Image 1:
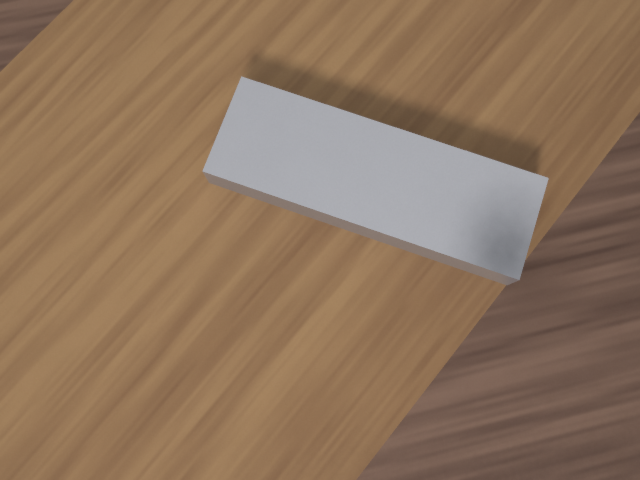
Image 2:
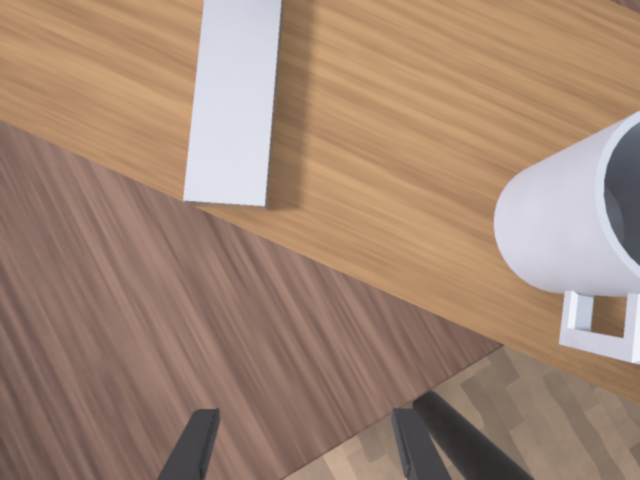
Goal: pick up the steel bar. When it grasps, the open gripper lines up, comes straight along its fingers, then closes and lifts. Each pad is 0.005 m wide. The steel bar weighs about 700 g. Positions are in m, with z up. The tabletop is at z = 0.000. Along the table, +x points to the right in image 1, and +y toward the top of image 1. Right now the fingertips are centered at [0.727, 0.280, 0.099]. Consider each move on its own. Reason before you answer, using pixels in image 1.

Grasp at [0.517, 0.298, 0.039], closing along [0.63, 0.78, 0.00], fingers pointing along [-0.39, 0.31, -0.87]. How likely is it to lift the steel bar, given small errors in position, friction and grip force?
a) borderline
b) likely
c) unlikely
Open fingertips: [178, 160] and [269, 59]
Their height above the table: 0.039 m
Way in: clear.
Between the pads: nothing. They close 0.026 m short of it.
Answer: c

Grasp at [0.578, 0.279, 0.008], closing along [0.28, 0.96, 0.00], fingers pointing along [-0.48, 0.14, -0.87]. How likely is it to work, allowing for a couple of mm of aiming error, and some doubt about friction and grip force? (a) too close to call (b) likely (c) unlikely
Open fingertips: [364, 242] and [397, 128]
Their height above the table: 0.008 m
Way in: clear.
The fingers overlap it by 0.010 m from their tips.
Width at the pads: 0.043 m
Once gripped, the pads press on it head-on.
Weight: about 700 g
Center of mass: [373, 180]
The pads can hold that.
Answer: b
